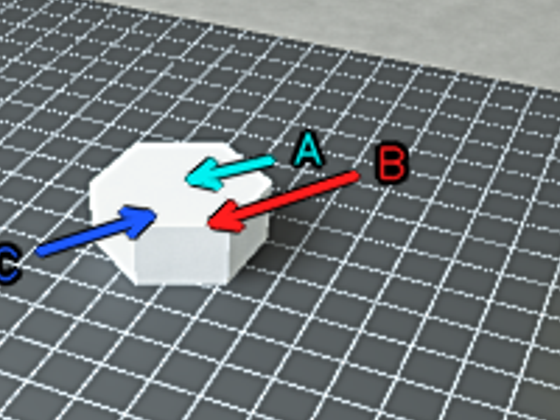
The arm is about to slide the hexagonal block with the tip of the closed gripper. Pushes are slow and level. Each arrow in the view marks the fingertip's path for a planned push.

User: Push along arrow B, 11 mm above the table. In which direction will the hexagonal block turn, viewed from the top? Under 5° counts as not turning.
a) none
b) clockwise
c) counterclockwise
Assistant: b
